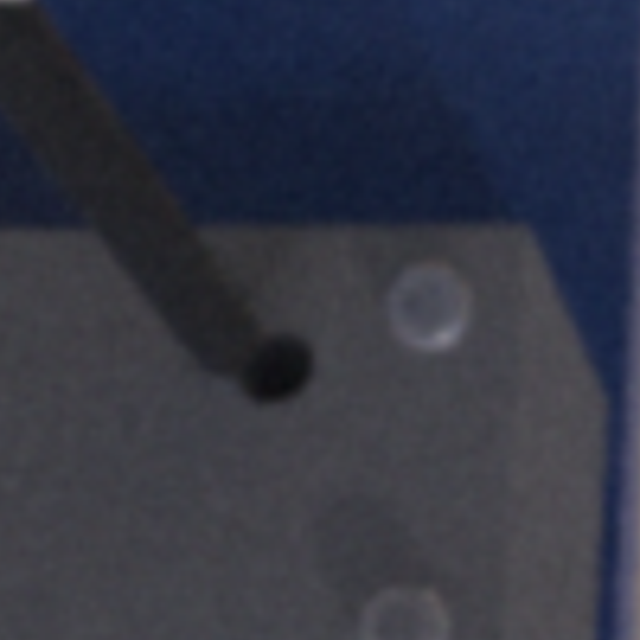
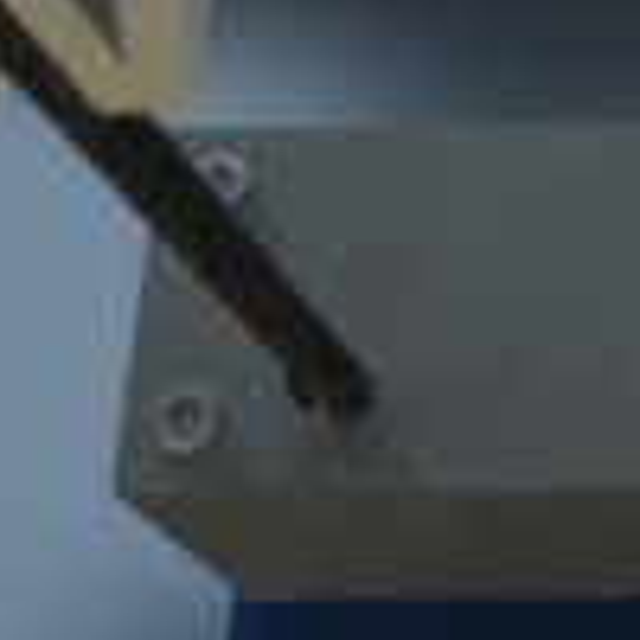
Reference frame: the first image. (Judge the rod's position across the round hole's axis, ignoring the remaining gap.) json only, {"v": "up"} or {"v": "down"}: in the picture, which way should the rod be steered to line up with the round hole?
{"v": "down"}
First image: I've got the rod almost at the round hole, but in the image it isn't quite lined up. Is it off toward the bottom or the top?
top
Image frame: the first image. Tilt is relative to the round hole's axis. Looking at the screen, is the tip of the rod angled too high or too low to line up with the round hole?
Too low
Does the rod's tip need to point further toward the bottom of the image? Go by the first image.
No
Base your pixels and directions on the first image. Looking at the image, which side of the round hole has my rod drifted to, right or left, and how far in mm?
Left, 2.8 mm
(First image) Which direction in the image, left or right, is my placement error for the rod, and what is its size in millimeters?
Left, 2.8 mm
